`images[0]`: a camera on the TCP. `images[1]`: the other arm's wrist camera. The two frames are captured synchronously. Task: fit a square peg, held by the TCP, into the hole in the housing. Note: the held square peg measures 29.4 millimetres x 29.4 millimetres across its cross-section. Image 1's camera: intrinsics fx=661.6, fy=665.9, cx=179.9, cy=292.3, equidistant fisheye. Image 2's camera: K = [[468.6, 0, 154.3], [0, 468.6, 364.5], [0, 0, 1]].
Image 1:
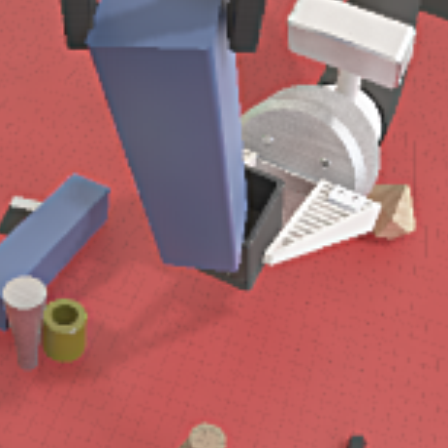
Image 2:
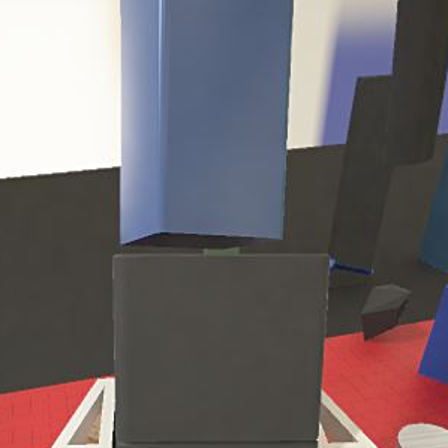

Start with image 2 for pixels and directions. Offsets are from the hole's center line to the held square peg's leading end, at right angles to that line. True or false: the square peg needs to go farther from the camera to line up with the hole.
False
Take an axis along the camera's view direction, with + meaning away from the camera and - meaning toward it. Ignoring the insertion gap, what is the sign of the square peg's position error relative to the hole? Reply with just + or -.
+
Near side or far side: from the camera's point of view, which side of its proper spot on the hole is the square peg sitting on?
Far side
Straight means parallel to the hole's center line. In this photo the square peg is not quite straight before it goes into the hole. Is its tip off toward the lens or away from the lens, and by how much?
Toward the lens, 2°
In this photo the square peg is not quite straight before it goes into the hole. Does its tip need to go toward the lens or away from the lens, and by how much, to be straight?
Away from the lens, 2°
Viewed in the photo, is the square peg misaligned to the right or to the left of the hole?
Left
